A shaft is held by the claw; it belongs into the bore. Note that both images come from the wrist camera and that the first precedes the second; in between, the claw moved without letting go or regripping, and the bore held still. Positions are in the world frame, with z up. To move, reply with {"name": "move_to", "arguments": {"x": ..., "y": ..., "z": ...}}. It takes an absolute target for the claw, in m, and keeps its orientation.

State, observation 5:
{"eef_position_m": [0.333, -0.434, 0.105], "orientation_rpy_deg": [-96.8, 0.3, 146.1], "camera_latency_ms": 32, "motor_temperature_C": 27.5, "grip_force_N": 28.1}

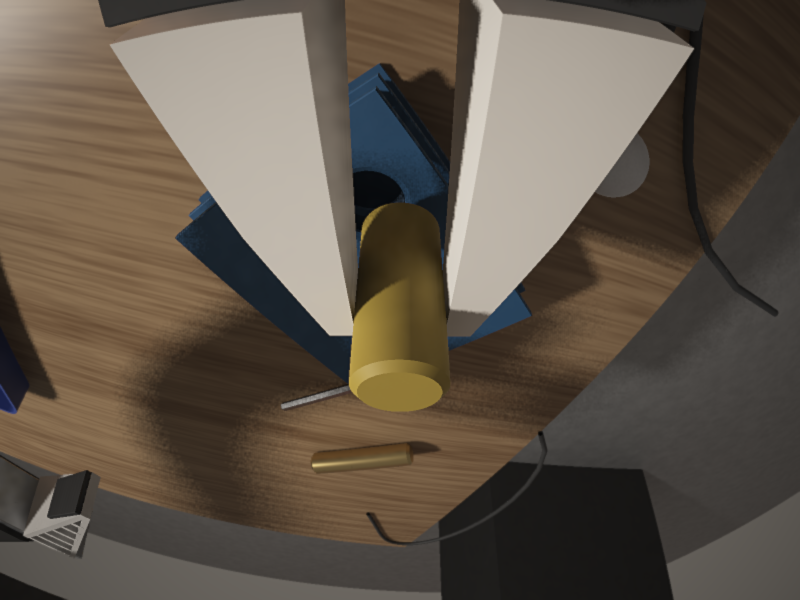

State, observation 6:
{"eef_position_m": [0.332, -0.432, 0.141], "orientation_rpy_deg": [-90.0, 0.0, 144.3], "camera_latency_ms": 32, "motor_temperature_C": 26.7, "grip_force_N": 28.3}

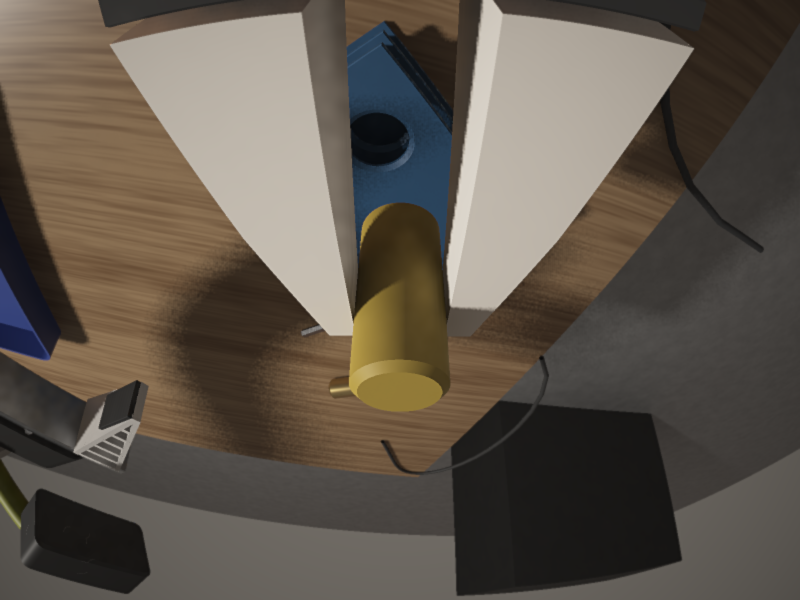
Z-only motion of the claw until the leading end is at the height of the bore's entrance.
{"name": "move_to", "arguments": {"x": 0.332, "y": -0.432, "z": 0.097}}
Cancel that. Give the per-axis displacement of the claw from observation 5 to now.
[-0.001, 0.002, 0.036]
